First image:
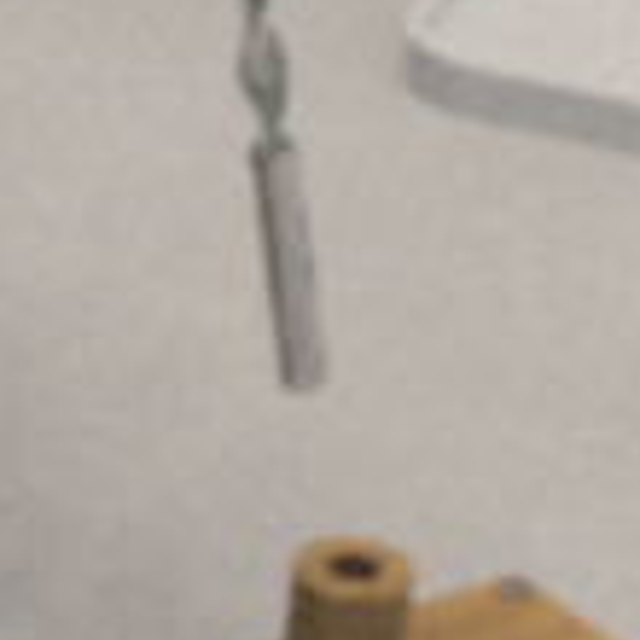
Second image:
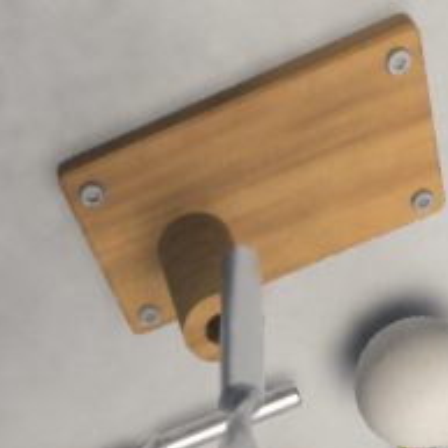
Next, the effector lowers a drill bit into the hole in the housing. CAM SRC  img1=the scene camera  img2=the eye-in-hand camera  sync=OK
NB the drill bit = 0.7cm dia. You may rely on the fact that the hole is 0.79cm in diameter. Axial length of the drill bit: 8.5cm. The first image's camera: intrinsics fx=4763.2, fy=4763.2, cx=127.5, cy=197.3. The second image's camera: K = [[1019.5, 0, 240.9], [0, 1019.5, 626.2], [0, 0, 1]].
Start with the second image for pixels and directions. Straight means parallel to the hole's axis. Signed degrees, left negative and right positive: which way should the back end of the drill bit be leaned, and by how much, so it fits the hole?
+12°

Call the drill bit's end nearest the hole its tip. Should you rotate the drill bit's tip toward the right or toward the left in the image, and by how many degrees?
Toward the left, 12°

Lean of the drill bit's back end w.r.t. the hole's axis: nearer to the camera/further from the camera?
nearer

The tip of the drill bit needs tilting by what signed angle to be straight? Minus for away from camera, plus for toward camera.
+5°

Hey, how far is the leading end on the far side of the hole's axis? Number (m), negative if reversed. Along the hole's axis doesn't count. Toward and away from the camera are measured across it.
-0.0238

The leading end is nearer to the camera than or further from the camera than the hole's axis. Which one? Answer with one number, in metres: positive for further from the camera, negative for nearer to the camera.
-0.0238

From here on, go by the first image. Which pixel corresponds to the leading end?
[303, 383]

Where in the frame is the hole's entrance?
[353, 567]

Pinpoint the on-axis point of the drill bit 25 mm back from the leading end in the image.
[283, 229]

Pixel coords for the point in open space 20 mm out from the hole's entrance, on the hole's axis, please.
[370, 439]

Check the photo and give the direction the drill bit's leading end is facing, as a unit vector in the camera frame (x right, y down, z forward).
[0.13, 0.86, 0.48]

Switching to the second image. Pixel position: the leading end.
[241, 262]

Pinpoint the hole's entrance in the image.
[223, 328]

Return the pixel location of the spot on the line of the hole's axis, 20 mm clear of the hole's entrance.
[246, 391]

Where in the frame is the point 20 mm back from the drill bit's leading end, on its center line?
[241, 331]

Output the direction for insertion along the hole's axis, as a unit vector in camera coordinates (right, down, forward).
[-0.23, -0.78, 0.59]

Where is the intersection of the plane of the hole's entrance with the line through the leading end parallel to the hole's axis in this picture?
[223, 215]

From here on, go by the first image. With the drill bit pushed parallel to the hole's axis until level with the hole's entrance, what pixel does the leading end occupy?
[292, 478]

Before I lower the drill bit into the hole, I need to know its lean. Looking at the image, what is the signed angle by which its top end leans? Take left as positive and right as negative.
12°
